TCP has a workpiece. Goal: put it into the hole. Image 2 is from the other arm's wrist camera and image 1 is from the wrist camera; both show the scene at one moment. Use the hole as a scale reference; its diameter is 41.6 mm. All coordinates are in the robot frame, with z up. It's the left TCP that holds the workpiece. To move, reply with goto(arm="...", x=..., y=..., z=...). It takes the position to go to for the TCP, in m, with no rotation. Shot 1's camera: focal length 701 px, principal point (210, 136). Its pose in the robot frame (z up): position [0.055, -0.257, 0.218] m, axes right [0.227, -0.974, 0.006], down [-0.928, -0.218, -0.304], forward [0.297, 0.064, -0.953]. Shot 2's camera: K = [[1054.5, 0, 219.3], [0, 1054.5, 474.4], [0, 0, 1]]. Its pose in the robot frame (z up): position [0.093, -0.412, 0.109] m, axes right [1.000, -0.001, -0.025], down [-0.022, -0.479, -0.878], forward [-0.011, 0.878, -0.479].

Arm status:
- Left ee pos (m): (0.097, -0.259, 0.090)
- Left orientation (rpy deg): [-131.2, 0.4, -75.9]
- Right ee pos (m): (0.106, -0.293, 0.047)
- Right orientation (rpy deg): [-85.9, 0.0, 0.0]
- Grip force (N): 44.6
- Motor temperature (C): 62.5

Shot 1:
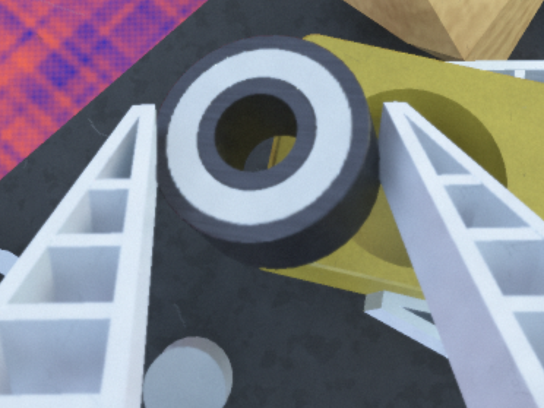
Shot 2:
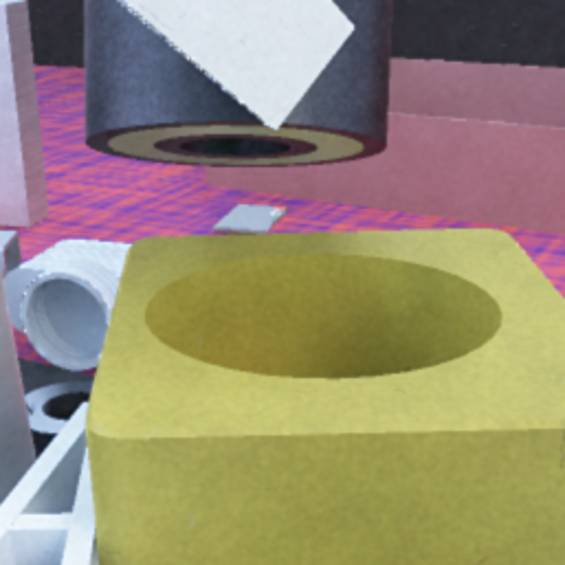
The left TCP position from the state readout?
(0.097, -0.259, 0.090)
